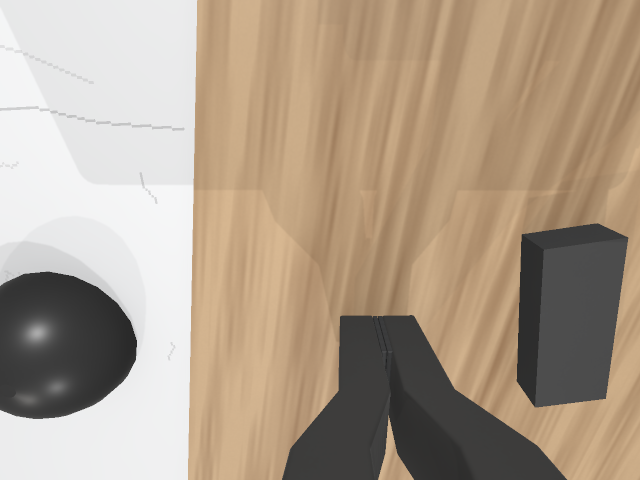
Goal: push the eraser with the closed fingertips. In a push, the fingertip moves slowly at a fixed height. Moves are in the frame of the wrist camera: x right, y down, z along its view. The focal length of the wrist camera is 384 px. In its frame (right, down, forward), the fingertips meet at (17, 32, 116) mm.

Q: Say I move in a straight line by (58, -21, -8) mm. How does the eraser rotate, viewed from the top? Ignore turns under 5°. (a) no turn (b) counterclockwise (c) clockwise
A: c

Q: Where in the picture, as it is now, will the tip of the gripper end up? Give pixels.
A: (584, 276)

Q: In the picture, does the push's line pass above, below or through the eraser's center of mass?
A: Above it

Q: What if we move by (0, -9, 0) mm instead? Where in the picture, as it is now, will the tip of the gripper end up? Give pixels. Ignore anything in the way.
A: (375, 316)
